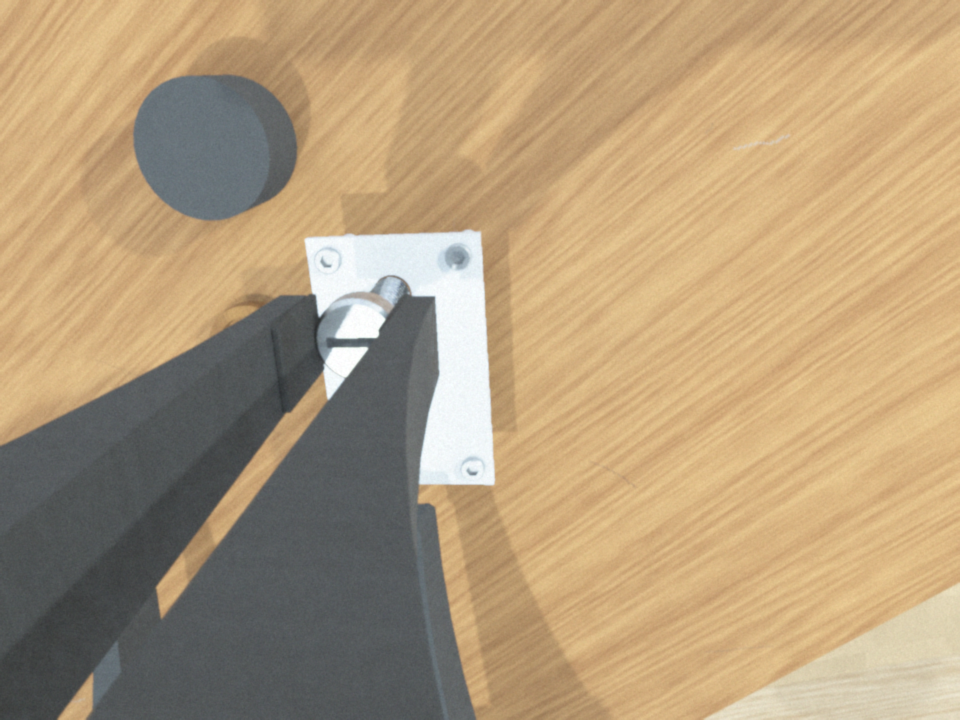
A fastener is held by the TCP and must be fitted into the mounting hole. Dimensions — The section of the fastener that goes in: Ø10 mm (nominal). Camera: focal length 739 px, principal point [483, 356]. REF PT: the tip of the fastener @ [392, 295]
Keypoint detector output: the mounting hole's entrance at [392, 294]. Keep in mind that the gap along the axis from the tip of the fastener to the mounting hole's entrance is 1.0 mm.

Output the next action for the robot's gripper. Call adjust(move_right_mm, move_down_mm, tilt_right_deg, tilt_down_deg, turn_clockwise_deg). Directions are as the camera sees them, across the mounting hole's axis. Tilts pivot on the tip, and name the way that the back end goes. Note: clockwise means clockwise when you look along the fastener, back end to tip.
adjust(-0.1, 0.1, 0, 0, 0)
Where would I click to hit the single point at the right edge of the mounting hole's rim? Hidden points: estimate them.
[412, 294]
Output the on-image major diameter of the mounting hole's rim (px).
40 px
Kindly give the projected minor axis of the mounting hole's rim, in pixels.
37 px
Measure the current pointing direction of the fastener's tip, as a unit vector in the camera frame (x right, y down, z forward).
[0.10, -0.37, 0.93]
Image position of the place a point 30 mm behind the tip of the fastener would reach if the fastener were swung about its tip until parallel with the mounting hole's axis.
[362, 334]
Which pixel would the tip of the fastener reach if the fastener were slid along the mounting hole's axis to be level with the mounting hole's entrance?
[392, 293]
